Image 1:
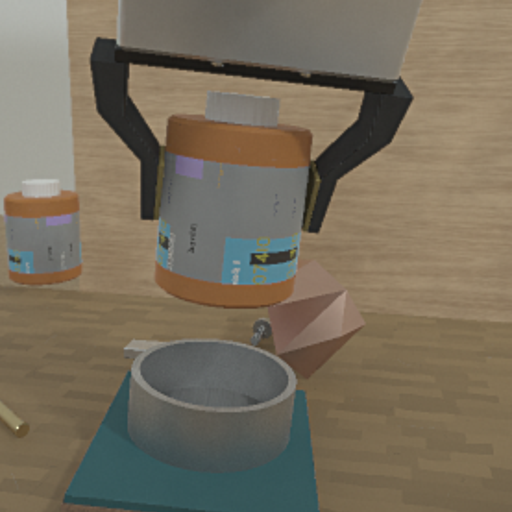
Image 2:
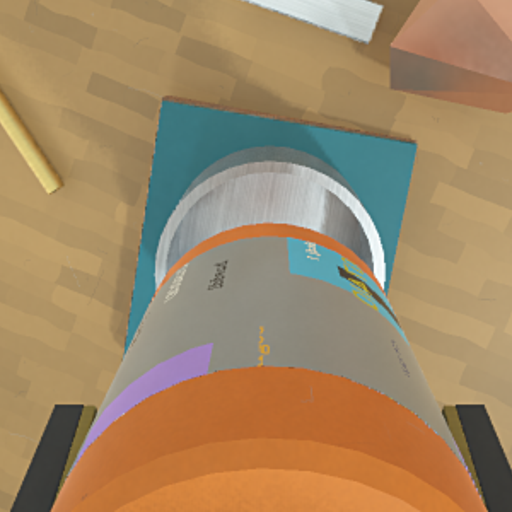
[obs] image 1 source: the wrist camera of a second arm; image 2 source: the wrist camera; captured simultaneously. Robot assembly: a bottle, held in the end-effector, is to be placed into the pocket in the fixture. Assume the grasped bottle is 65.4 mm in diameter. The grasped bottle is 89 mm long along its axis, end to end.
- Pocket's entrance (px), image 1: [215, 370]
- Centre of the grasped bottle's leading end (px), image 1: [224, 285]
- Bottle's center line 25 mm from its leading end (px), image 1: [229, 234]
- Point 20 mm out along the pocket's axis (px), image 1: [219, 331]
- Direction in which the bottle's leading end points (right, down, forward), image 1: [-0.11, 0.98, 0.19]
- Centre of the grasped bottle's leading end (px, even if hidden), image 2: [270, 341]
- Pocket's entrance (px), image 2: [269, 274]
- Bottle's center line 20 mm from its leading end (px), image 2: [270, 391]
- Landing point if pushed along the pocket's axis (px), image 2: [270, 272]
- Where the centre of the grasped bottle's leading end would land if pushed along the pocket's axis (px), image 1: [215, 370]
